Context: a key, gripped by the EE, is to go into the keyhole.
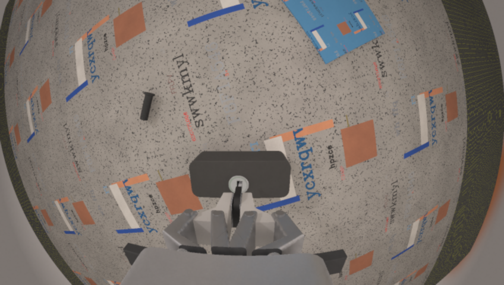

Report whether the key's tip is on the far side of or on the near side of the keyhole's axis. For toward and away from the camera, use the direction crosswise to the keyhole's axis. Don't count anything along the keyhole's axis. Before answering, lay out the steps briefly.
Leading end at [240, 182], keyhole at [238, 185]
Gap along the axis ≈ 11.5 mm
Pushed straight in, it lands at [241, 177]
Its miss has a component of 8.6 px to the near side
Scale that way ≈ 1.02 px/mm
Offset = 8.6 / 1.02 = 8.4 mm
Answer: Near side
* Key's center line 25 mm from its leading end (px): [238, 196]
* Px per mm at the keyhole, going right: 1.1
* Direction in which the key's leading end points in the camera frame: [0.00, -0.21, 0.98]
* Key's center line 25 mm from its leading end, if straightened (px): [239, 196]
